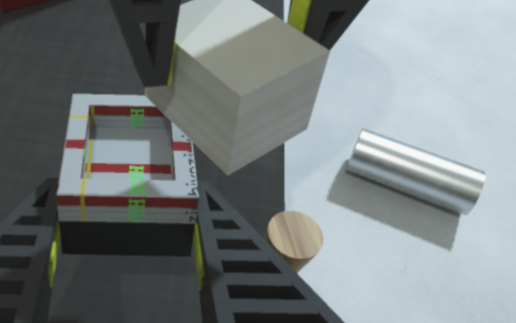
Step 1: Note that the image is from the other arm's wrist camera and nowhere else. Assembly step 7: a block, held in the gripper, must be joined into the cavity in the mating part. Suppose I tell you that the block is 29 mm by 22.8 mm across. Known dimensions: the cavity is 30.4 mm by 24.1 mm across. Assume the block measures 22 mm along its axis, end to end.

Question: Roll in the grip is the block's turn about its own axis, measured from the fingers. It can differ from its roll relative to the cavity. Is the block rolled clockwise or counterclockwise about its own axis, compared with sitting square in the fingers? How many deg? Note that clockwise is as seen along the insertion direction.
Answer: counterclockwise, 21°
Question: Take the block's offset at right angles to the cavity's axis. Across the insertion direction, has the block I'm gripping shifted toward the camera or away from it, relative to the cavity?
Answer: It has shifted toward the camera.
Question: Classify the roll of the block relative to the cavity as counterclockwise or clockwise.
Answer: counterclockwise
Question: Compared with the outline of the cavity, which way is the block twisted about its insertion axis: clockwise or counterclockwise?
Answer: It's twisted counterclockwise.
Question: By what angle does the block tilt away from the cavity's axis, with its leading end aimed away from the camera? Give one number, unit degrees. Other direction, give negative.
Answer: 5
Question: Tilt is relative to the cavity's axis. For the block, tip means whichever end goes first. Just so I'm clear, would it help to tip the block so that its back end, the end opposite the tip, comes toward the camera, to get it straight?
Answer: No
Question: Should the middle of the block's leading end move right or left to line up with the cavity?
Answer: left
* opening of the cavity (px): [129, 139]
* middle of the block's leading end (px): [223, 112]
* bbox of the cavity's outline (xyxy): [80, 104, 175, 180]
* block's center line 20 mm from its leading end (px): [233, 40]
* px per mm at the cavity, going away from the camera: 2.4
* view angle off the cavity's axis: 48°
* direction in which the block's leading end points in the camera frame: [0.01, 0.73, 0.68]
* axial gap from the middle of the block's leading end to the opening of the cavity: 23.2 mm
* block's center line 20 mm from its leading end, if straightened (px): [235, 35]
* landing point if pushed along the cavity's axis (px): [211, 184]
